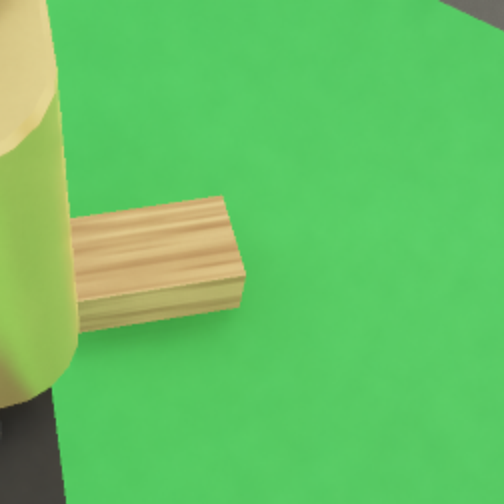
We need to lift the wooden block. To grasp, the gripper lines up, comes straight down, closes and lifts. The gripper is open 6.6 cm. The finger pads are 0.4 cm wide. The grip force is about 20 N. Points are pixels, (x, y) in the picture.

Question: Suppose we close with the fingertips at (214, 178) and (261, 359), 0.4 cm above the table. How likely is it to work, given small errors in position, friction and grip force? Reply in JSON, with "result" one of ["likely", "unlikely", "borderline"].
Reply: {"result": "borderline"}
